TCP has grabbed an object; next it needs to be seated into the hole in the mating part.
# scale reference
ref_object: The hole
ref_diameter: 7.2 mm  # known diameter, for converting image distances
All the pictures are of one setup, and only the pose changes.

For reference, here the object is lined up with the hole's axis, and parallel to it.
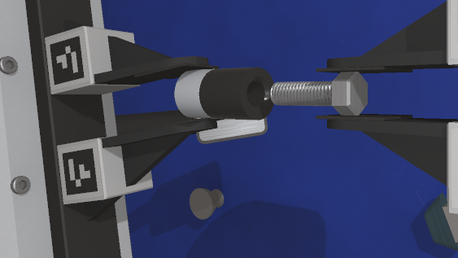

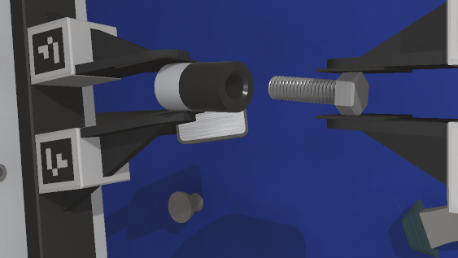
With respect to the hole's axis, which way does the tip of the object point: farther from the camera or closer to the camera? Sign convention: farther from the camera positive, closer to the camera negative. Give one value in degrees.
-4
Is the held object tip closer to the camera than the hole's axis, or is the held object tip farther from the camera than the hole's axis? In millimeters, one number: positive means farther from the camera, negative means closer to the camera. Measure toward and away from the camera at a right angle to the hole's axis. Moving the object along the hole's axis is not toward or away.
-1
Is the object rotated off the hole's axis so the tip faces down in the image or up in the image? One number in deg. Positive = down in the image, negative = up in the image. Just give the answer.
-4
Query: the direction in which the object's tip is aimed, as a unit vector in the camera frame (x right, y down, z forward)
[-0.90, -0.06, 0.44]

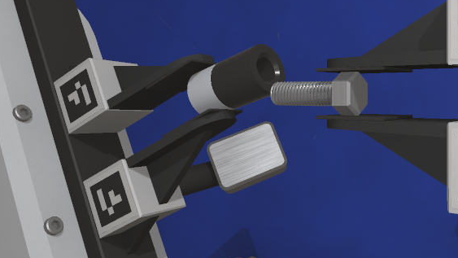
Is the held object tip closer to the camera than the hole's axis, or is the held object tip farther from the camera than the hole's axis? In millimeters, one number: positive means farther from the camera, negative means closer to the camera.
-5
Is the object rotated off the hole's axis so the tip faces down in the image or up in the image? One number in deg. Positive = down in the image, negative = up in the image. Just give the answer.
-16
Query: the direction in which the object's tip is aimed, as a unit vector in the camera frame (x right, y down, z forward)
[-0.85, 0.01, 0.53]

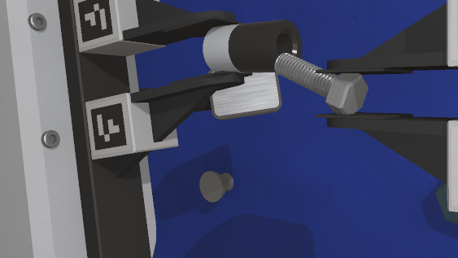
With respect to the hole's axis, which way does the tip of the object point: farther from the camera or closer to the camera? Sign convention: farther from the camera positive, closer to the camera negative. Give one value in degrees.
5
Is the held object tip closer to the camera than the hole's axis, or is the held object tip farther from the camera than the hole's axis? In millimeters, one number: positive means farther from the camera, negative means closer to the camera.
-5
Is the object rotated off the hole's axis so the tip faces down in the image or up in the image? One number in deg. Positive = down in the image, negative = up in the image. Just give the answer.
-21
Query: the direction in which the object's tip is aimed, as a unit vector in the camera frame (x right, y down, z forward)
[-0.76, -0.36, 0.54]

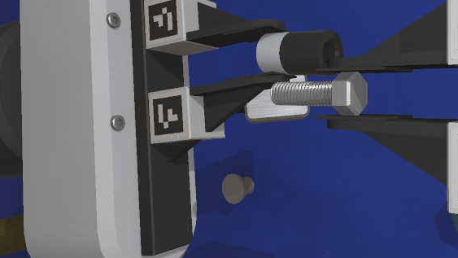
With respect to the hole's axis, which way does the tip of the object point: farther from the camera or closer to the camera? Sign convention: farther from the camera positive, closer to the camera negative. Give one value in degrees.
-2
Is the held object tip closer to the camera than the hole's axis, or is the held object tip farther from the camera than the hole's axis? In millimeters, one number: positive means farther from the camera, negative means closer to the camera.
-28
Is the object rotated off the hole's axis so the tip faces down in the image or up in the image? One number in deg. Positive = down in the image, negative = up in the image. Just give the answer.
2
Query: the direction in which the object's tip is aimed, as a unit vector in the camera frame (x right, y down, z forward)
[-0.85, 0.01, 0.53]

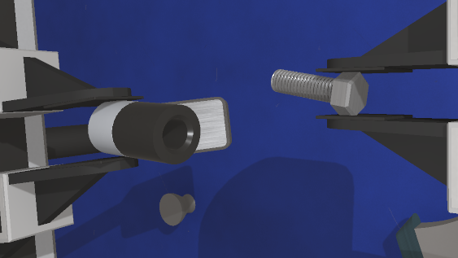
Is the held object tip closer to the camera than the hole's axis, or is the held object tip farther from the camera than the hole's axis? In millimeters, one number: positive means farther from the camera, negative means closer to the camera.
20
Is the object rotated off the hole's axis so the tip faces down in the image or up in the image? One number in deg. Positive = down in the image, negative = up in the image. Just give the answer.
-7
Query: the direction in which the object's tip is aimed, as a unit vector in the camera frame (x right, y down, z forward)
[-0.84, -0.15, 0.52]

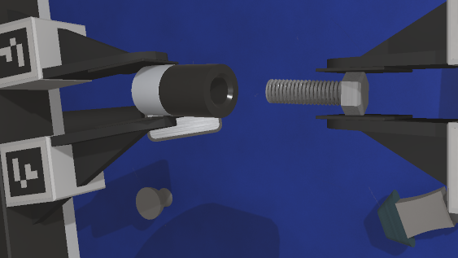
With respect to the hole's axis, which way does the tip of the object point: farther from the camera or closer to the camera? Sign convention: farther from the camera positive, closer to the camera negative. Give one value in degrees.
-10
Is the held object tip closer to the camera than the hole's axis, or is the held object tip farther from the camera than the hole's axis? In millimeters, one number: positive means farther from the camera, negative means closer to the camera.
2
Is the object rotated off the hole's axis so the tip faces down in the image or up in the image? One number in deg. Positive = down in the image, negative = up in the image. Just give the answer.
-1
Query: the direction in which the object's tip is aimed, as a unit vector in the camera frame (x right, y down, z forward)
[-0.96, -0.02, 0.28]

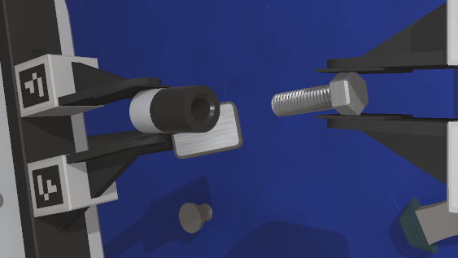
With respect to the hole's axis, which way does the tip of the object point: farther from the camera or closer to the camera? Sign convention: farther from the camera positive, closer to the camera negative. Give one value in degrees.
1
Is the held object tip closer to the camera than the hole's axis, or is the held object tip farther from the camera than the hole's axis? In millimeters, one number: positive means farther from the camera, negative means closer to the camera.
-2
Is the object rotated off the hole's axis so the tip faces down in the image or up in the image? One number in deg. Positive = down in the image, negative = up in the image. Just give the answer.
5
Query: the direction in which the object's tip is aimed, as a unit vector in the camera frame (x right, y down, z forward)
[-0.83, 0.15, 0.54]
